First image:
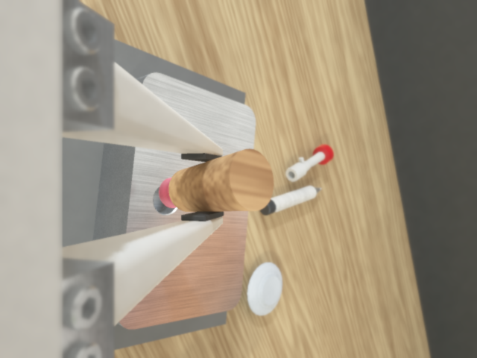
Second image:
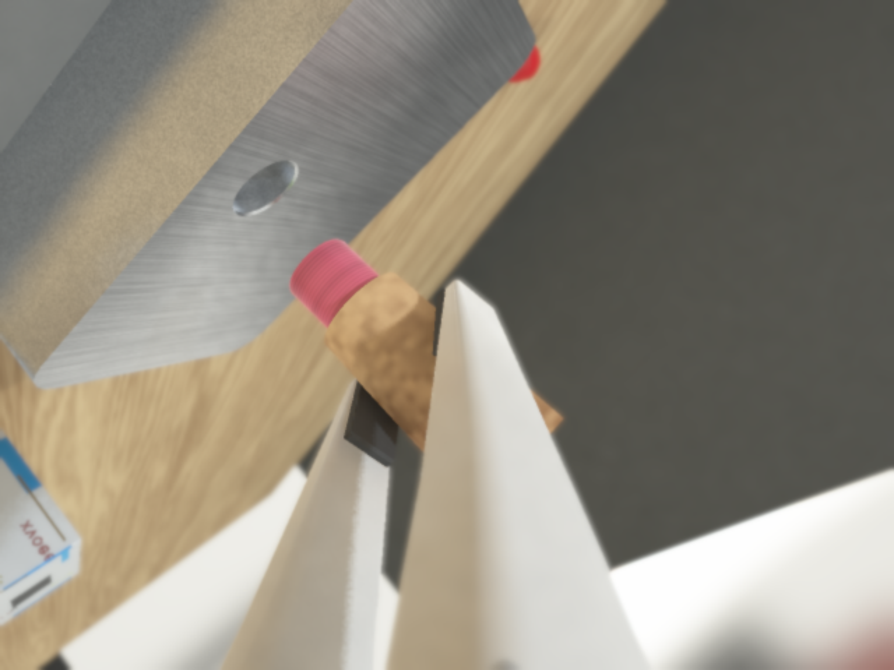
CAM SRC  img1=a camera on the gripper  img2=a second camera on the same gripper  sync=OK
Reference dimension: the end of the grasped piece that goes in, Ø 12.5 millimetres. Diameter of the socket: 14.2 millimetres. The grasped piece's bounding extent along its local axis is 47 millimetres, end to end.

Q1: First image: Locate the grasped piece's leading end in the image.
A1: (171, 192)
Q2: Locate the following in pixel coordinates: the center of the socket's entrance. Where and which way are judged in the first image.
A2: (166, 199)
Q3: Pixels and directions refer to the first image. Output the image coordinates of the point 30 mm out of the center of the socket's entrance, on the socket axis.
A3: (206, 202)
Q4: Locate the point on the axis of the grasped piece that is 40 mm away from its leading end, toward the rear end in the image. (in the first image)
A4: (237, 182)
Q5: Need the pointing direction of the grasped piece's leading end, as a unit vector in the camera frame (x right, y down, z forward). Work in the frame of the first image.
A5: [-0.68, 0.12, 0.72]
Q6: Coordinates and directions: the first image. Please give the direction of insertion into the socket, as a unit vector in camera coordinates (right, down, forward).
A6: [-0.70, -0.01, 0.71]
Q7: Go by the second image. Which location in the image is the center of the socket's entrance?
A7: (266, 188)
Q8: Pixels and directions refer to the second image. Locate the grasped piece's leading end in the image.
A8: (316, 266)
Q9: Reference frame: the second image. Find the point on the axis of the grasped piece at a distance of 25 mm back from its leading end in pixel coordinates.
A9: (420, 366)
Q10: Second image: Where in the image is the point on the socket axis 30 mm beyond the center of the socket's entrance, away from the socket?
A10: (363, 305)
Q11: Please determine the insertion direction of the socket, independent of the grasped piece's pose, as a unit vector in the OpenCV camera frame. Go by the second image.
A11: [-0.64, -0.76, 0.12]
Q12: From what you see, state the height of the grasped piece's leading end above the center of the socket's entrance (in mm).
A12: 23 mm
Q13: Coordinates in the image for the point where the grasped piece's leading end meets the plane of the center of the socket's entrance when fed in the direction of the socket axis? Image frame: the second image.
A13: (235, 169)
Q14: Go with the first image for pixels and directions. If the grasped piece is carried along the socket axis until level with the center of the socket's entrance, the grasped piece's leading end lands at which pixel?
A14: (143, 191)
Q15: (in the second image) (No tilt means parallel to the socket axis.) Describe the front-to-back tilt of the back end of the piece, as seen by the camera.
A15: Leaning toward the camera
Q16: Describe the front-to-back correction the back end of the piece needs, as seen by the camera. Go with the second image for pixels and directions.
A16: Leaning away from the camera
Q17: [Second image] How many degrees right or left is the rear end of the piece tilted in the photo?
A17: 6° right.
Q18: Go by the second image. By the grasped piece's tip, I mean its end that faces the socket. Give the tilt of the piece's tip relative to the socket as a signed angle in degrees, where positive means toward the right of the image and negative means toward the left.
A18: -6°
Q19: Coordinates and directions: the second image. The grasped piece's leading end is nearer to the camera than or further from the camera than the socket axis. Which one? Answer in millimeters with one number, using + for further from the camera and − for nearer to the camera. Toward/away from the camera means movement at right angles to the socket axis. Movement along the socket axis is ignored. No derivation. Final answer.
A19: -13
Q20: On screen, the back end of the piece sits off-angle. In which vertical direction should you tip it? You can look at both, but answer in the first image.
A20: Down
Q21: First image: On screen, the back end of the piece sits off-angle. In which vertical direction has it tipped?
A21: Up
